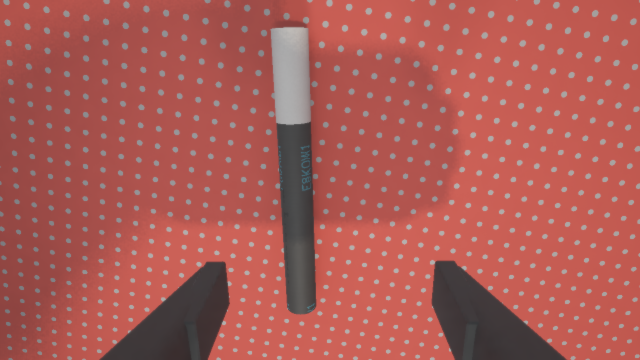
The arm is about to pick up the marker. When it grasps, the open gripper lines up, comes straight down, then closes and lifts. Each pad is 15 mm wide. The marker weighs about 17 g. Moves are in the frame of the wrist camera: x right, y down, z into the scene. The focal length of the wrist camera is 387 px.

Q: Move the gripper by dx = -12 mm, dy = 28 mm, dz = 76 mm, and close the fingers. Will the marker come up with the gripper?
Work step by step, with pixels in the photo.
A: Open fingertips: (238, 296) and (369, 296)
Their height above the table: 5 mm
Way in: clear.
The fingers overlap it by 11 mm from their tips.
Width at the pads: 15 mm
Once gripped, the pads press on it head-on.
Weight: about 17 g
Center of mass: (296, 182), 67 mm horizontally from the middle of where it's gripped
The pads can hold that.
Answer: Yes

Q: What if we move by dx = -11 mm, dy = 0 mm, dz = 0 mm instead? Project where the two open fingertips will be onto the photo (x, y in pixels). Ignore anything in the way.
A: (197, 282) and (401, 281)

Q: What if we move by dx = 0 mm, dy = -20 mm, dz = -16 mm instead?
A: (216, 234) and (447, 233)

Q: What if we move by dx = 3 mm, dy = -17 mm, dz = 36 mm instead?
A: (254, 223) and (416, 222)

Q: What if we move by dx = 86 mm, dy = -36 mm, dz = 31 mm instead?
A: (442, 181) and (610, 179)
